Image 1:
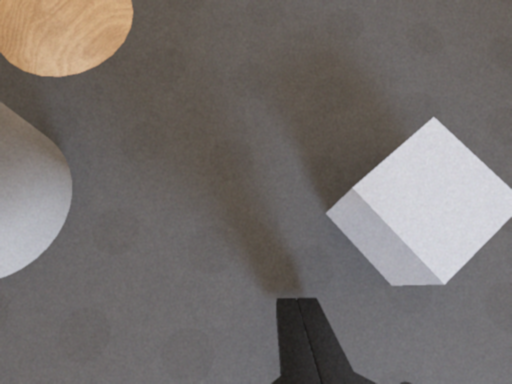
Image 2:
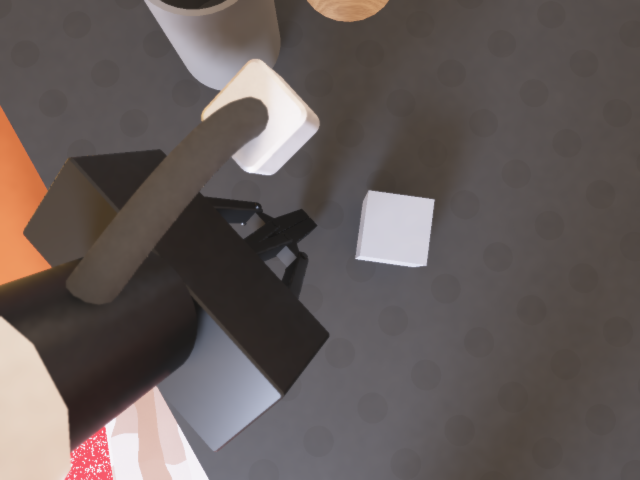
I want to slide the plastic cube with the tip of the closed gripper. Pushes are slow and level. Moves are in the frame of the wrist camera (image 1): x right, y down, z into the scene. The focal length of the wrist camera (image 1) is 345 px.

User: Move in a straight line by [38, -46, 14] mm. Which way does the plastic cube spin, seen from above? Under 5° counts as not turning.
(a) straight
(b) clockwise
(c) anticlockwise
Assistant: b
